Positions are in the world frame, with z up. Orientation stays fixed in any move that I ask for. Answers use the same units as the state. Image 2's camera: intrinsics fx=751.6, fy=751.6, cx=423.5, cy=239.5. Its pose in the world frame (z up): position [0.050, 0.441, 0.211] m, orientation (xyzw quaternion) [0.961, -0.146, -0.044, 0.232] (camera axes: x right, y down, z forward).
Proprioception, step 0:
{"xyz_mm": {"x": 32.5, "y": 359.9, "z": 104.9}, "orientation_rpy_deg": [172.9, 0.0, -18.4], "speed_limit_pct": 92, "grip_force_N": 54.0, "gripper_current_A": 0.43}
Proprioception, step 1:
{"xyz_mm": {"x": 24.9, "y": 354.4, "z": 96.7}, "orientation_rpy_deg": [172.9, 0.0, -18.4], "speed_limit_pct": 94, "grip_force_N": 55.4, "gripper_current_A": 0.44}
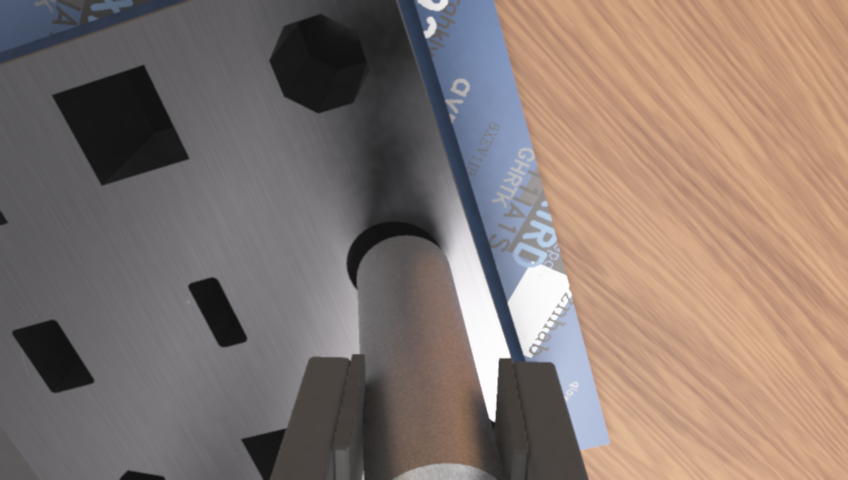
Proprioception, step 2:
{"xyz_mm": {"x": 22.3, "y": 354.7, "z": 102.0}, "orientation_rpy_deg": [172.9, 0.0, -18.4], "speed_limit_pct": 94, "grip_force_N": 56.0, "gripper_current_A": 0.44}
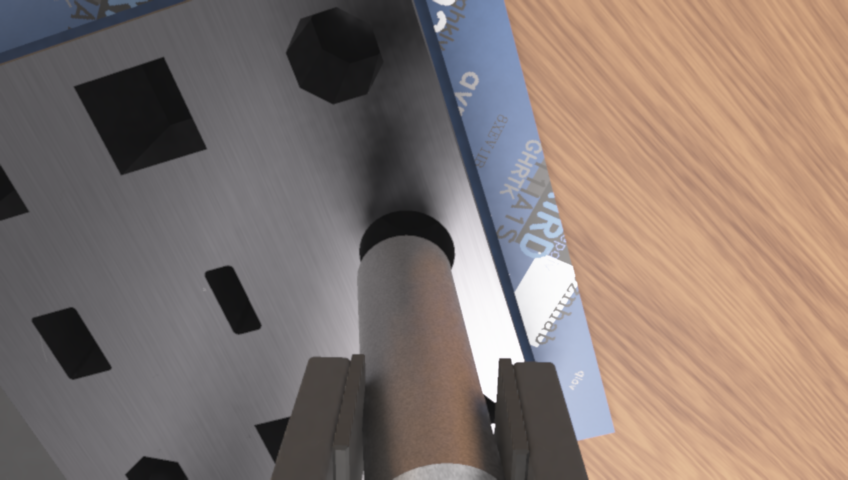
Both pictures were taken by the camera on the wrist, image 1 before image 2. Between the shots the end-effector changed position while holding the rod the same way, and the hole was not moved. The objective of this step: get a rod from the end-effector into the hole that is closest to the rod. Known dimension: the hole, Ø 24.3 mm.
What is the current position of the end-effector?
{"x": 22.3, "y": 354.7, "z": 102.0}
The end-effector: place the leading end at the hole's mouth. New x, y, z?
{"x": 22.7, "y": 354.6, "z": 92.1}
